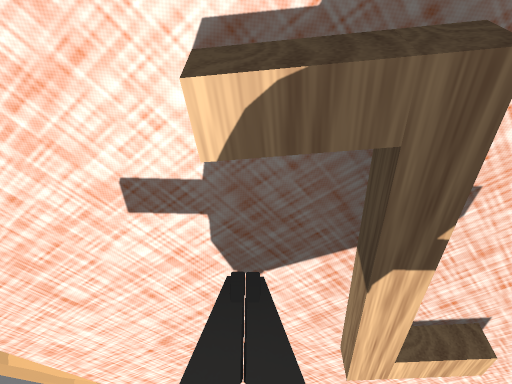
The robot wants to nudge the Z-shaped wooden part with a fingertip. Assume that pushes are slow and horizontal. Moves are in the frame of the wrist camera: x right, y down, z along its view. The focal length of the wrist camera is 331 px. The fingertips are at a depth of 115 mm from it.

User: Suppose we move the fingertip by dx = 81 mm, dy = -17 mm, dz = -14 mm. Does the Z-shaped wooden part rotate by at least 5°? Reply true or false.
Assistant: true

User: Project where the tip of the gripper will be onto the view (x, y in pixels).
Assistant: [509, 243]
